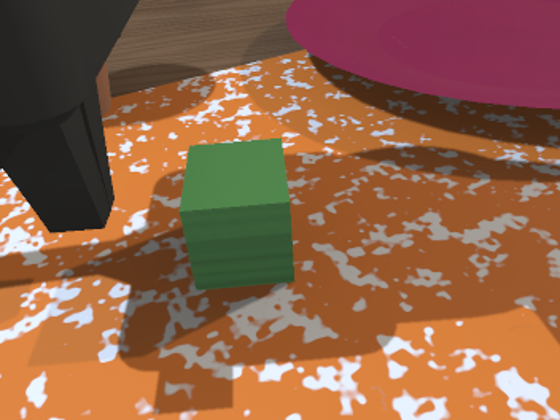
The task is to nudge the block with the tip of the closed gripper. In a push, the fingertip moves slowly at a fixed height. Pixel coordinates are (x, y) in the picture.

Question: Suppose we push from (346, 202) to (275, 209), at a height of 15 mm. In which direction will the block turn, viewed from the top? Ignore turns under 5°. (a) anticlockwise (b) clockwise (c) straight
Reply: c
